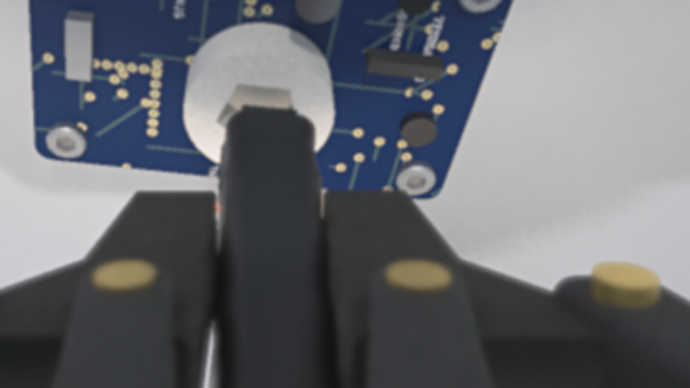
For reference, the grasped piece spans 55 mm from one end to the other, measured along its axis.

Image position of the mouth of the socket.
[258, 115]

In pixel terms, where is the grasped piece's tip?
[265, 136]

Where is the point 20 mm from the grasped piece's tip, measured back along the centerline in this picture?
[267, 234]

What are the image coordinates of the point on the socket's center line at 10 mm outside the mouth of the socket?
[258, 160]

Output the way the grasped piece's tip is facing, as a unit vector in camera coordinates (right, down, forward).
[0.02, -0.55, 0.83]

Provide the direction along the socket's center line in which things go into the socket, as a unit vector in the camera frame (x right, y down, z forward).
[0.02, -0.63, 0.78]

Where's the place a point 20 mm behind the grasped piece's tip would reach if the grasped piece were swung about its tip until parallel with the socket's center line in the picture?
[265, 246]

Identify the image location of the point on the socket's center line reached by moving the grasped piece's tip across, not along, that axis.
[258, 161]

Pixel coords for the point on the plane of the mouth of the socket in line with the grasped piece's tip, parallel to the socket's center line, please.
[264, 91]

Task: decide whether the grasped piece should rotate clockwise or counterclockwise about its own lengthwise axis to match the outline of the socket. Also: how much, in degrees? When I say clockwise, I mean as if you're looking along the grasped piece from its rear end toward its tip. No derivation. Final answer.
1° clockwise

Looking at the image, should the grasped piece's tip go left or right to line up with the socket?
Left

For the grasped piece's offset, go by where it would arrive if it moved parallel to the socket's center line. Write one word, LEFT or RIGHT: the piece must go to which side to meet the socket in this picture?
LEFT

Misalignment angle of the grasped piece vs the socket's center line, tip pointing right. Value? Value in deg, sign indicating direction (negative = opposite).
-1

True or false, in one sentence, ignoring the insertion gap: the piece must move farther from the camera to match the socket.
True, it must move farther from the camera.

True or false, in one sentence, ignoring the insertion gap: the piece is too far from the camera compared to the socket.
False, it is not too far from the camera.

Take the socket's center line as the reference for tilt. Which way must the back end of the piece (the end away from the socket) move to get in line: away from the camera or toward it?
Away from the camera

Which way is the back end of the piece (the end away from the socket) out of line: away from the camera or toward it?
Toward it
